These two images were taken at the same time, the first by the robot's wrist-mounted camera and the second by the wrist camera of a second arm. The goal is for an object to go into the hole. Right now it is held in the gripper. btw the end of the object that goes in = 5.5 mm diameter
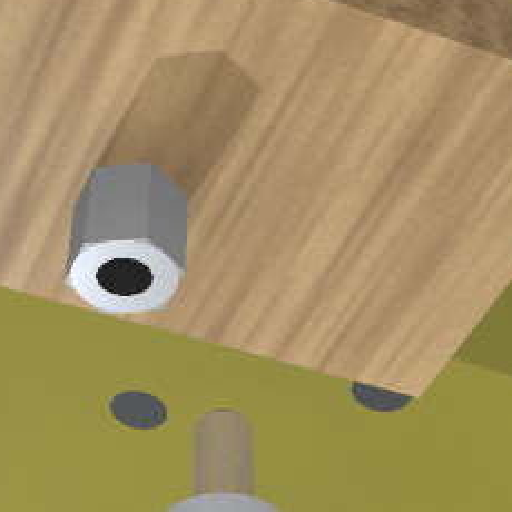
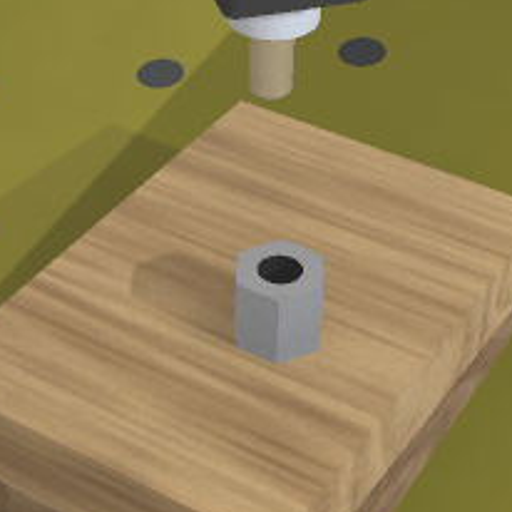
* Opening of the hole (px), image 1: (124,276)
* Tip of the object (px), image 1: (223,421)
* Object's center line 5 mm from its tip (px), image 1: (223,470)
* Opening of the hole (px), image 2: (280,269)
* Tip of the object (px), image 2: (270,92)
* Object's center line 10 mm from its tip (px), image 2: (272,23)
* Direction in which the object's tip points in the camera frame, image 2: [0.02, 0.76, 0.65]
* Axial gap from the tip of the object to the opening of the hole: 20.4 mm
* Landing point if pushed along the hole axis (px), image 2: (265,218)
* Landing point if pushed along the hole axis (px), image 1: (224,253)
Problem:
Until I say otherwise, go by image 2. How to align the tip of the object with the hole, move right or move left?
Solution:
Right
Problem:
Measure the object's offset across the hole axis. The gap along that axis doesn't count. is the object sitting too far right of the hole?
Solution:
no
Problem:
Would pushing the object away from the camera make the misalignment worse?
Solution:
Yes
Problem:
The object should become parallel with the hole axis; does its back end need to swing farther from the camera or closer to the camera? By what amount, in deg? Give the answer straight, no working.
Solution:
0°
